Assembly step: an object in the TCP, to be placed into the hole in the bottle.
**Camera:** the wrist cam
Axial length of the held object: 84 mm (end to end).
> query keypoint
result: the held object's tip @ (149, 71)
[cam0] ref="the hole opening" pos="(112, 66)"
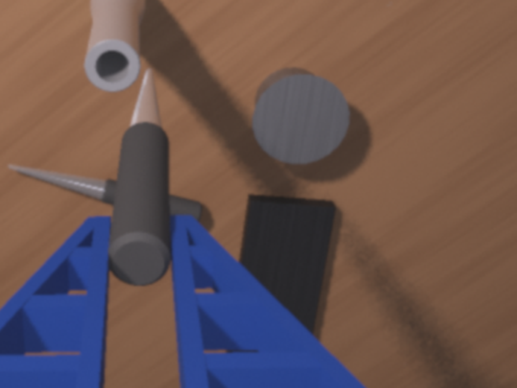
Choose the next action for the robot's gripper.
Tilt the object's back end 2° right, pivoting on its tip. Move the object 10.2 mm left. Then slide it straight in.
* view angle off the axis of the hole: 19°
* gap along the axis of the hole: 5.1 mm
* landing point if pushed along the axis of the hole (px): (149, 65)
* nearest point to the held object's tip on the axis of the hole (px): (111, 72)
